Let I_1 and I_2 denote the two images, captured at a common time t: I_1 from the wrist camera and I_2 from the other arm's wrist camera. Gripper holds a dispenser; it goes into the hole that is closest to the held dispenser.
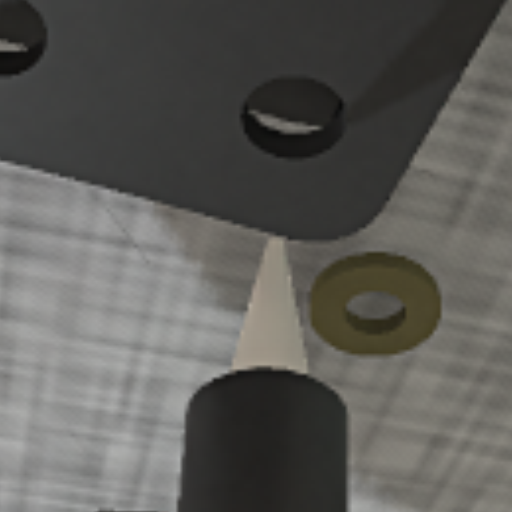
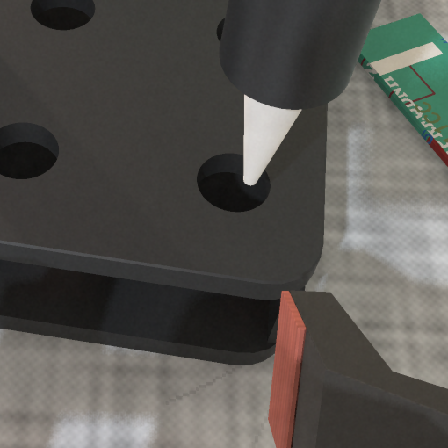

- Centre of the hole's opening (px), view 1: [294, 118]
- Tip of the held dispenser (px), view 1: [275, 243]
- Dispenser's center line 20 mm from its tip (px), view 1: [270, 358]
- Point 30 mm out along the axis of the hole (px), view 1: [289, 273]
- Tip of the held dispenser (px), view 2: [250, 180]
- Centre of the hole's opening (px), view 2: [233, 181]
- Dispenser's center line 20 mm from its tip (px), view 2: [272, 102]
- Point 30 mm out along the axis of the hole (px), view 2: [261, 70]
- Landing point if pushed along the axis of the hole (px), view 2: [237, 226]
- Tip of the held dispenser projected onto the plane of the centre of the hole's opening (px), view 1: [278, 175]
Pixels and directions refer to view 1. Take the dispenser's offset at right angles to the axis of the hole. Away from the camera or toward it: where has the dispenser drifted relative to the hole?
Away from it
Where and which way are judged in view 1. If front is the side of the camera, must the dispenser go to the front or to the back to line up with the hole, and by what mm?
To the front, 10.3 mm.
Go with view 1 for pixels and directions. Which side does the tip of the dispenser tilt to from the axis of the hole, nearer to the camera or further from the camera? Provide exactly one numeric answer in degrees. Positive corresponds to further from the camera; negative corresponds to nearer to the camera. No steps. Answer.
-1.3
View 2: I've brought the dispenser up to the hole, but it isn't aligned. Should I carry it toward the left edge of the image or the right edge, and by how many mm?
The left edge, 2.8 mm
